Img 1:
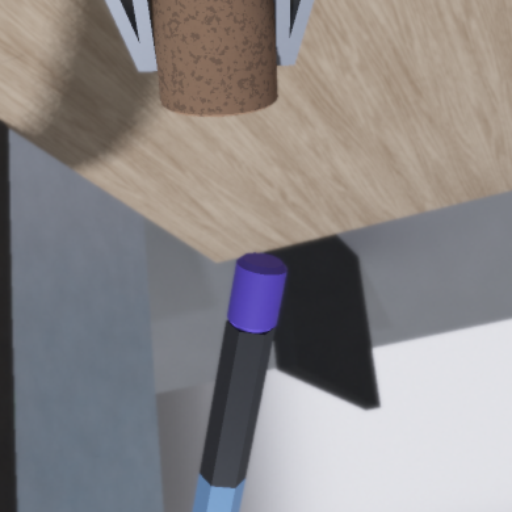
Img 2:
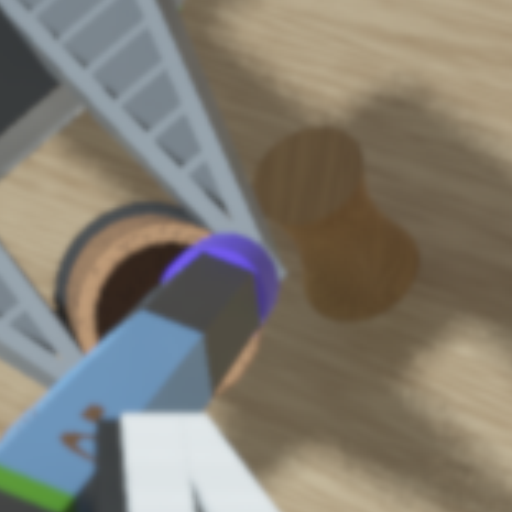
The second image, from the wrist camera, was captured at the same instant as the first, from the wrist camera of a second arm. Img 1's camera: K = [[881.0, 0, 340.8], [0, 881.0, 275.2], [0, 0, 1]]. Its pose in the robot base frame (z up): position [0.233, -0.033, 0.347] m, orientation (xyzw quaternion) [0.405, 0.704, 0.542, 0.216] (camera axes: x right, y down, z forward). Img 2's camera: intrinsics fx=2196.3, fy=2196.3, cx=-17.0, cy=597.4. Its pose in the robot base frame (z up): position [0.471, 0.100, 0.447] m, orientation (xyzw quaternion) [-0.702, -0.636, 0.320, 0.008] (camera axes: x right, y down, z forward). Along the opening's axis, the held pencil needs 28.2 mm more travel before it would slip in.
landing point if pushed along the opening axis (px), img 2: (198, 265)
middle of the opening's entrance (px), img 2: (170, 318)
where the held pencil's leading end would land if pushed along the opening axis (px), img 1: (254, 103)
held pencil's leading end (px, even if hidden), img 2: (228, 282)
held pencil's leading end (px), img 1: (262, 259)

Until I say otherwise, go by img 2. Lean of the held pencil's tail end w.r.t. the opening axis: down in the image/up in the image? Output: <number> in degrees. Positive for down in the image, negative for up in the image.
5

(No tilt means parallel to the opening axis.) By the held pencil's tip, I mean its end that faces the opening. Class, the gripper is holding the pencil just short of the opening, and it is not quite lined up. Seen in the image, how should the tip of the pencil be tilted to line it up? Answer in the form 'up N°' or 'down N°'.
down 5°
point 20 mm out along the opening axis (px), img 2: (188, 334)

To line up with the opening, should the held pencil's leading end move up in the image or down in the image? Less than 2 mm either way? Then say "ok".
down
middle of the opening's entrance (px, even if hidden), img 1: (219, 100)

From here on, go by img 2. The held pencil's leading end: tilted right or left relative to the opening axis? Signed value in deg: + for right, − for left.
13
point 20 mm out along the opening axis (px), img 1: (228, 213)
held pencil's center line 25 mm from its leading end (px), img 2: (190, 327)
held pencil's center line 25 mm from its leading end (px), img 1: (239, 383)
